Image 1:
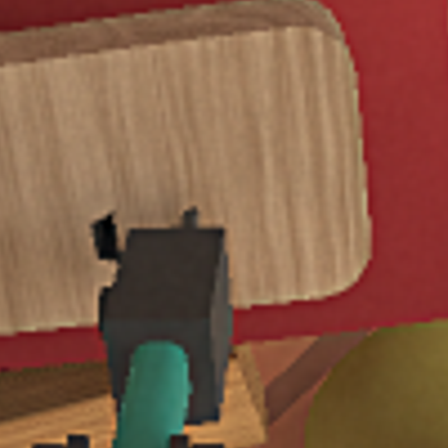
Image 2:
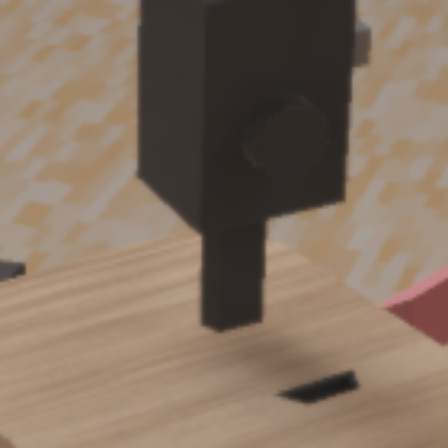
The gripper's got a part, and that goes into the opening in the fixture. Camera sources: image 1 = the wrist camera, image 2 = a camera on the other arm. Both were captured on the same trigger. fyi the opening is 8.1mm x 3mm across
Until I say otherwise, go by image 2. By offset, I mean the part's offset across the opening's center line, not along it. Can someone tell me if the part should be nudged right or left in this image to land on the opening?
It should be nudged right.
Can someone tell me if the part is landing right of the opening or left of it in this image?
It's landing left of it.
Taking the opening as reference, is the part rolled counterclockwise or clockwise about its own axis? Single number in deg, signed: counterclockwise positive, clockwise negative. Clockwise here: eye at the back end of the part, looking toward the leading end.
-3
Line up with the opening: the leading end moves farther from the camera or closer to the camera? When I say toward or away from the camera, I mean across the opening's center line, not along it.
closer
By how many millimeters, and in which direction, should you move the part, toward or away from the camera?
10.5 mm toward the camera
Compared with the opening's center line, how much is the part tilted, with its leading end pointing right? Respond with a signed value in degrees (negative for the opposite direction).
-4
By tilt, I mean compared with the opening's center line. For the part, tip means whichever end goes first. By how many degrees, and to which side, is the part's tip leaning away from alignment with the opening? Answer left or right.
4 degrees, left
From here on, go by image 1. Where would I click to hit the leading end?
(192, 225)
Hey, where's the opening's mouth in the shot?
(105, 239)
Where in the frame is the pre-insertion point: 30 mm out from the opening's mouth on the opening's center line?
(91, 347)
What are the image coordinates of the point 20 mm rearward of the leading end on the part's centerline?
(177, 297)
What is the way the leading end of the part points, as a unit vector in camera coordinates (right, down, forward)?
[0.14, -0.50, 0.86]
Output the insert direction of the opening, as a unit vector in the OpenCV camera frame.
[0.05, -0.47, 0.88]
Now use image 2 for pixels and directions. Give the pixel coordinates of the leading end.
(235, 322)
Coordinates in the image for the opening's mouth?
(323, 389)
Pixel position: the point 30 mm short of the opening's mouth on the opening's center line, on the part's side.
(316, 89)
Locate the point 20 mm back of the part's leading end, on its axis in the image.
(241, 138)
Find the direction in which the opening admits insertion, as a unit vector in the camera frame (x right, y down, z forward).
[0.05, 0.89, 0.45]
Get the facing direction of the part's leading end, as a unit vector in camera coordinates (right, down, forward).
[-0.01, 0.85, 0.52]
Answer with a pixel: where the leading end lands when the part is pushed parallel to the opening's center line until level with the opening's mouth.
(236, 341)
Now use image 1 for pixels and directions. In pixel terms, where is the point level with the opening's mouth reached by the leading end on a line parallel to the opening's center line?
(192, 219)
